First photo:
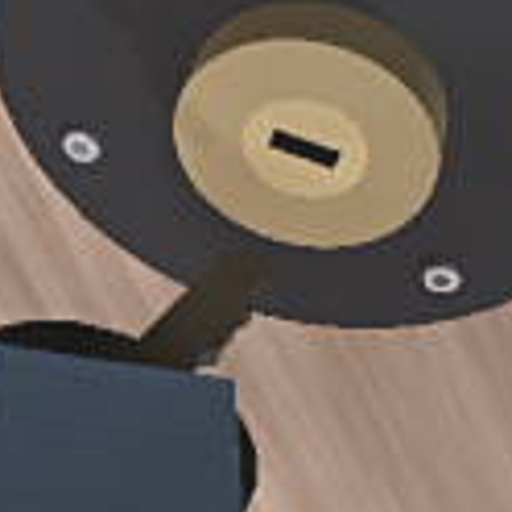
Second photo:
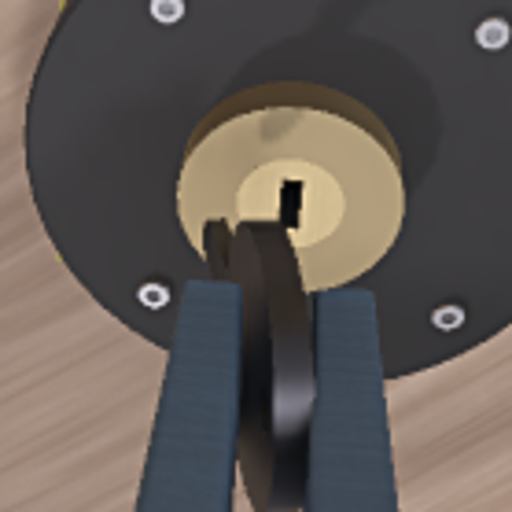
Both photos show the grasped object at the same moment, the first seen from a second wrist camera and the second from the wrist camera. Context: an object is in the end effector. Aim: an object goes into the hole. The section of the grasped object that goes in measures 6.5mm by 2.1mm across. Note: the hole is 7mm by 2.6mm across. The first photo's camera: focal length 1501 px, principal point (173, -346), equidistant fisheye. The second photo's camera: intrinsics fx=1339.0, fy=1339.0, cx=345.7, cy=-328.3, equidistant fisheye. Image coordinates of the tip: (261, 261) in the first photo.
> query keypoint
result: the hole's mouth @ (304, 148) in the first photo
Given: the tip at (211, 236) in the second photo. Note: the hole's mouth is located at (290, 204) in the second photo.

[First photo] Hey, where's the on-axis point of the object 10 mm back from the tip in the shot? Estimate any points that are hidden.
(219, 309)
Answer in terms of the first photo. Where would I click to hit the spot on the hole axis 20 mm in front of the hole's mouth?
(259, 291)
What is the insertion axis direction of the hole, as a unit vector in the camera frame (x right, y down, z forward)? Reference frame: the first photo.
[0.27, -0.36, 0.89]
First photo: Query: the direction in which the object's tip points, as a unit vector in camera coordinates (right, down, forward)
[0.44, -0.09, 0.89]
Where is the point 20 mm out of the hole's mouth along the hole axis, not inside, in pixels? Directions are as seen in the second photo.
(285, 305)
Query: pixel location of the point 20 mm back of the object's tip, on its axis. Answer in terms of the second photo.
(239, 305)
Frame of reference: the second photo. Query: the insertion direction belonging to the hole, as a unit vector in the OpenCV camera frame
[-0.01, -0.18, 0.98]
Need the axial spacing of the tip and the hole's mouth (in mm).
8
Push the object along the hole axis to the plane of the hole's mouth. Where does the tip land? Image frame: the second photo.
(217, 198)
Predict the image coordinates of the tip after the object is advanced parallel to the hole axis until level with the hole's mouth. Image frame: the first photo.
(279, 207)
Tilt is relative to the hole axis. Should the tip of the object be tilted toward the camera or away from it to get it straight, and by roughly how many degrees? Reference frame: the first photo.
Toward the camera, 13°
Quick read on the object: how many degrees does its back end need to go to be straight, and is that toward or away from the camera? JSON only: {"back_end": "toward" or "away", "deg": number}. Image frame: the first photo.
{"back_end": "away", "deg": 13}
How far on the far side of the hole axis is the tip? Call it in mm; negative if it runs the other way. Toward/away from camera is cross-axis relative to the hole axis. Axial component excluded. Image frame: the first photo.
9
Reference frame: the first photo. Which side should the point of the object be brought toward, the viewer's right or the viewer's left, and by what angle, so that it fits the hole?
The viewer's left, 14°
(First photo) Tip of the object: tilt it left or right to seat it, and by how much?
Left by 14°
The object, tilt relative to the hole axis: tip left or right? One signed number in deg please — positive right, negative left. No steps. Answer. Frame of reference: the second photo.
-11
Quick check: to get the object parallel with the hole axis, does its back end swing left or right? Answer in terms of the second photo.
left
